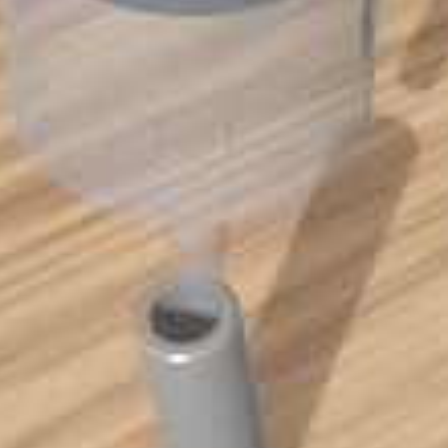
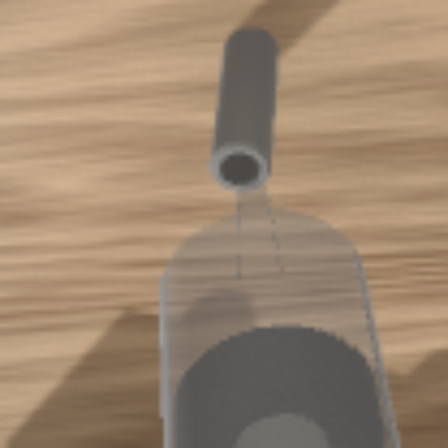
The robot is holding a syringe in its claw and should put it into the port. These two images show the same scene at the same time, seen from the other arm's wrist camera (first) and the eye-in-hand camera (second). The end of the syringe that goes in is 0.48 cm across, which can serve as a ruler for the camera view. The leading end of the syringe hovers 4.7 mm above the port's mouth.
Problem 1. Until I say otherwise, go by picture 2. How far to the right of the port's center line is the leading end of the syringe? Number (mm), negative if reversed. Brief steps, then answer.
Tip at [251, 192], port at [240, 169]
Gap along the axis ≈ 4.7 mm
Pushed straight in, it lands at [253, 167]
Its miss has a component of 13.1 px right
Scale that way ≈ 7.99 px/mm
Offset = 13.1 / 7.99 = 1.6 mm
Final answer: +1.6
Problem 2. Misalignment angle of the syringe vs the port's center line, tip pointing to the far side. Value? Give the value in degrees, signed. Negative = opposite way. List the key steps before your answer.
If it were straight, the syringe would be seen about 40° from end-on
It's seen about 39° from end-on
Its rear end leans 40 - 39 = 1° to the near side, so its tip points to the far side
Final answer: +1
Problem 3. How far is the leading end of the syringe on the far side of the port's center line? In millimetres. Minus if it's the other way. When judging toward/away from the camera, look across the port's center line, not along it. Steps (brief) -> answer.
Picture 2: tip at [251, 192], port at [240, 169]
Picture 1: tip at [197, 263], port at [185, 314]
Let g be the gap along the axis, d the offset away from picture 2's camera, and s the offset to the right in picture 2
s ≈ 1.6 mm
In picture 2 it looks 2.6 mm out along the axis: 0.63 g + 0.78 d - 0.01 s = 2.6
In picture 1 it looks 3.2 mm out along the axis: 0.6 g - 0.8 d + 0.06 s = 3.2
Solving: g = 4.6 mm, d = -0.4 mm
Final answer: -0.4
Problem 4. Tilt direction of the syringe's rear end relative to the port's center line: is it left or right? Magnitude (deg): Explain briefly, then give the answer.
Tip at [251, 192]
30 mm back along its center line: [272, 374]
If it were straight, that would be at [235, 379]
The difference has a component of 36.3 px right
At about 9.53 px/mm, that's 36.3 / 9.53 = 3.8 mm
Its rear end leans asin(3.8 / 30) = 7° that way, so its tip points left
Final answer: Right, 7°
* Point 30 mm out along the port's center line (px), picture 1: [119, 30]
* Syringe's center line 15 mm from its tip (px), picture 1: [194, 115]
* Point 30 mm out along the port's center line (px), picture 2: [223, 347]
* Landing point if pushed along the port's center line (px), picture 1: [205, 302]
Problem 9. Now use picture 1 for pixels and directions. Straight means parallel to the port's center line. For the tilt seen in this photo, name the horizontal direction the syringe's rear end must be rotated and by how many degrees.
Left, 7°
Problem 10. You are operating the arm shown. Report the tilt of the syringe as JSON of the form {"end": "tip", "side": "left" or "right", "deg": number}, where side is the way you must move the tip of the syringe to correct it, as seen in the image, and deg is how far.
{"end": "tip", "side": "right", "deg": 7}
